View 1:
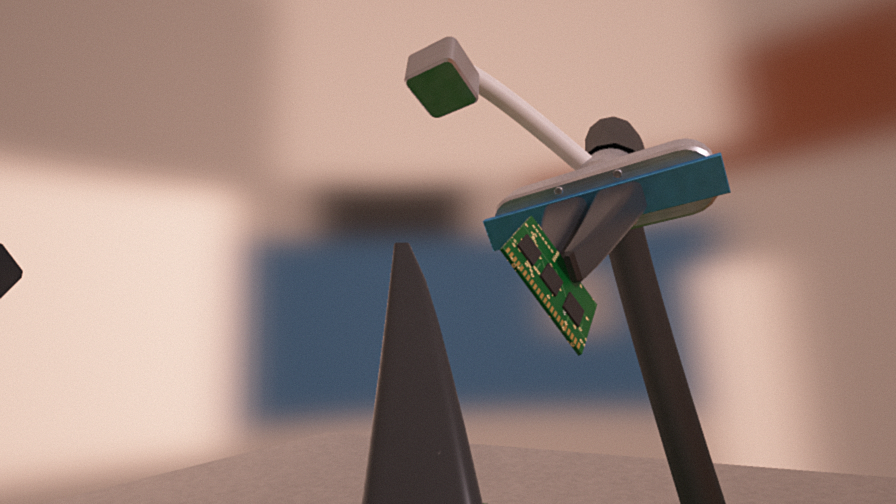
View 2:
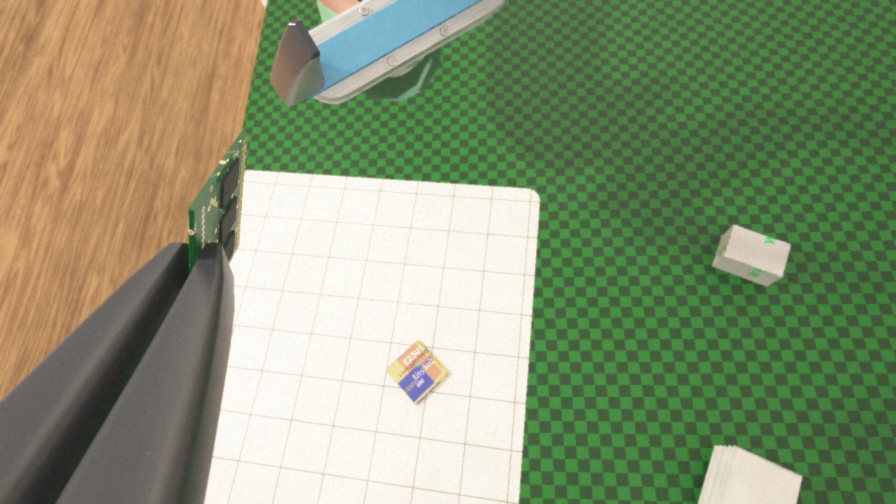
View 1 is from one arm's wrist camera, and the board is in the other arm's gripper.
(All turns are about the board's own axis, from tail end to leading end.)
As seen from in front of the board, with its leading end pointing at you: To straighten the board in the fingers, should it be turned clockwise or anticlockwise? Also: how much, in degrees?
18° clockwise

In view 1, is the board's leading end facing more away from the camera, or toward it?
toward

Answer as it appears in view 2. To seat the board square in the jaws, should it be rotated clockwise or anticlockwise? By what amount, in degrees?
18° anticlockwise
